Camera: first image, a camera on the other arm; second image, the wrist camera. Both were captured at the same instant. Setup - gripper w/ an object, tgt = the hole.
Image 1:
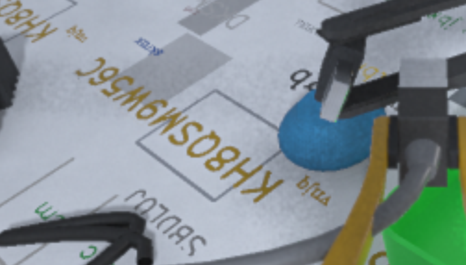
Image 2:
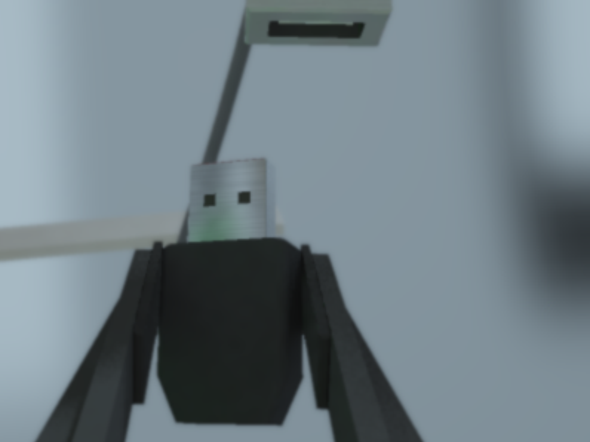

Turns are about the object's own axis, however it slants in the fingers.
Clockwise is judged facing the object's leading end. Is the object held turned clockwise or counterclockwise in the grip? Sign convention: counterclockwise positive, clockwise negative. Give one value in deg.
-21

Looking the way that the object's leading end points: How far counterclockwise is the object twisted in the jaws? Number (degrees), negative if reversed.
21

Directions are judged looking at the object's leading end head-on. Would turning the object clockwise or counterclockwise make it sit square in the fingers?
counterclockwise

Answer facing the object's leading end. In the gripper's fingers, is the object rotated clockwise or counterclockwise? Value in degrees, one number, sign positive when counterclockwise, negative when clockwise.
-21
